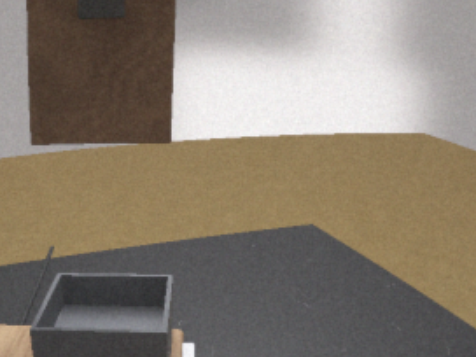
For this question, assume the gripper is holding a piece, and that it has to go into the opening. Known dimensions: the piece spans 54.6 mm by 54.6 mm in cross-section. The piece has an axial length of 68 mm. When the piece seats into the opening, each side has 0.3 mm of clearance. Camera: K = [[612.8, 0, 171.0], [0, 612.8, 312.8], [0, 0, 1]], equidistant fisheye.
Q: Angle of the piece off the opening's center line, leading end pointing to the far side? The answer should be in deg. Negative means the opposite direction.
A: 3
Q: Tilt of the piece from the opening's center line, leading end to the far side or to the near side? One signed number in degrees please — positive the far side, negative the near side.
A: 3
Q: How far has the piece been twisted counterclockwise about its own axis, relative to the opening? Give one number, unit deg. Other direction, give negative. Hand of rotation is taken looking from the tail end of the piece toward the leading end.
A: 9
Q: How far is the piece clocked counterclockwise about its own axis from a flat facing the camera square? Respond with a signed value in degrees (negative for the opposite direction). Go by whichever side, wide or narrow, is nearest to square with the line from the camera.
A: 0
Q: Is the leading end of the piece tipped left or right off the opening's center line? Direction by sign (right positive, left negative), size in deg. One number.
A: -1
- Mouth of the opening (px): (106, 299)
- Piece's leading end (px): (101, 128)
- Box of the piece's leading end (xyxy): [30, 114, 171, 145]
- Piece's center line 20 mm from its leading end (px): (101, 82)
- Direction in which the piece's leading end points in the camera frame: [-0.03, 0.86, 0.51]
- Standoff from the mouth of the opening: 80 mm
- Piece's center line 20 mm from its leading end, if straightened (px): (99, 82)
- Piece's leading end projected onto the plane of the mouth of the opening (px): (107, 295)
